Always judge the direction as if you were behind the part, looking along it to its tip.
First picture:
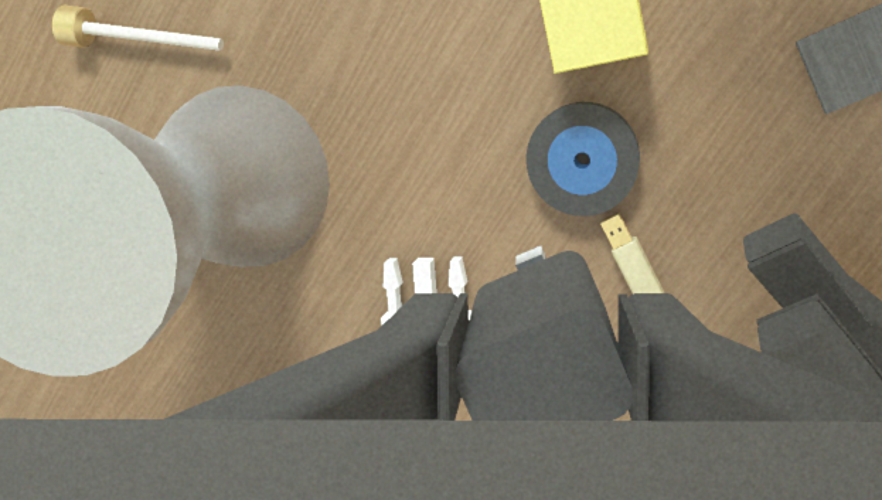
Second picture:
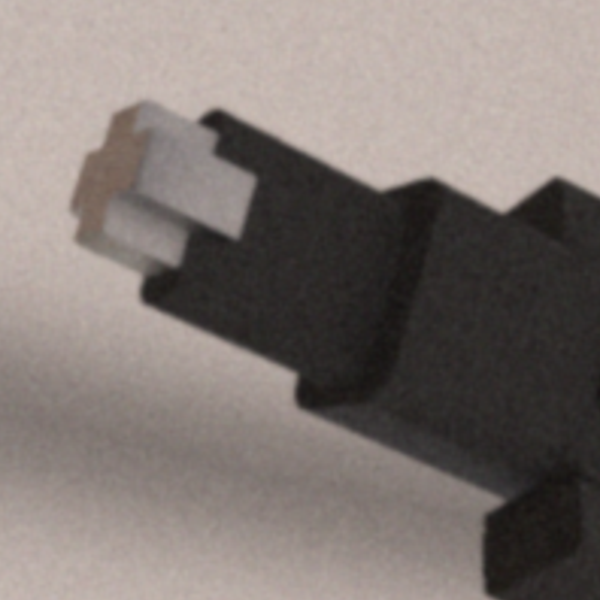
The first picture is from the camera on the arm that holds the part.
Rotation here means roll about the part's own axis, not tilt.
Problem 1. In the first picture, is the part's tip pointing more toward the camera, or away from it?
away
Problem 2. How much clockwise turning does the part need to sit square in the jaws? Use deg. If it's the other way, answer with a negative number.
23
